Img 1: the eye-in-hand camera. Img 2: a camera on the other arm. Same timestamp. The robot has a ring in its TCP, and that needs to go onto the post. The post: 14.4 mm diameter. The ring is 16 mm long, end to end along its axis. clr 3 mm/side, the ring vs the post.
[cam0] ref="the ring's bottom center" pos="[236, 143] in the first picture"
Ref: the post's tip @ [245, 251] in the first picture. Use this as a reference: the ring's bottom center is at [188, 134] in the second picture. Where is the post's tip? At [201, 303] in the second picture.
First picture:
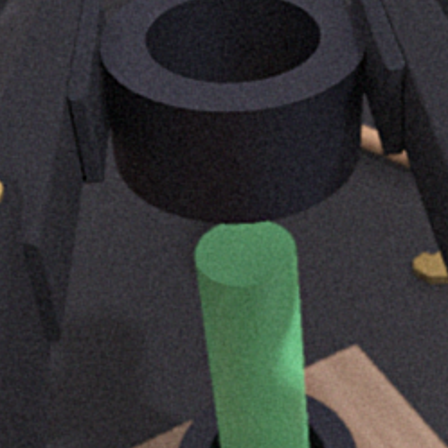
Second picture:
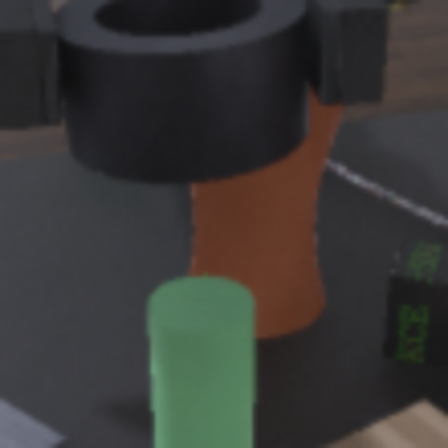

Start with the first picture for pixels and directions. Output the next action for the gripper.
Tilt the ring's upper end 3° to the left and 2° away from the viewer, pivoting on its bottom. Shift the ring 5.2 mm away from the viewer. Then push it straight on.
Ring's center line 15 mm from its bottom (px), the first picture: [232, 41]
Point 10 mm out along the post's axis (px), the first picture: [239, 196]
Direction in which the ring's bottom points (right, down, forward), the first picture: [0.05, 0.82, 0.57]
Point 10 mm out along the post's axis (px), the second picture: [199, 238]
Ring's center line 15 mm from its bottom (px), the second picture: [179, 17]
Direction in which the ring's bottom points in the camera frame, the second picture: [0.05, 0.83, 0.55]
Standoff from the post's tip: 22.4 mm
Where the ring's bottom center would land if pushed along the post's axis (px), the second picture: [193, 283]
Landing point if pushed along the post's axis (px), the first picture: [249, 275]
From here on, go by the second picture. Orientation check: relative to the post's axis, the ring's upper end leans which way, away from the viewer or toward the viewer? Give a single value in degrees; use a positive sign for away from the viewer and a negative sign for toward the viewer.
2
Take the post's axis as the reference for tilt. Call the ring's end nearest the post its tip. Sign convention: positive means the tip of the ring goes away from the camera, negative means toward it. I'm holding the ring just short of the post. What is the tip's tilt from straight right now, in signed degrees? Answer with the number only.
-2
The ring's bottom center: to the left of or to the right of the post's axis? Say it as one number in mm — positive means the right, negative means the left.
-1.0
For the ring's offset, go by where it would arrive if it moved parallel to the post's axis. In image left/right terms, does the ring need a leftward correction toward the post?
No
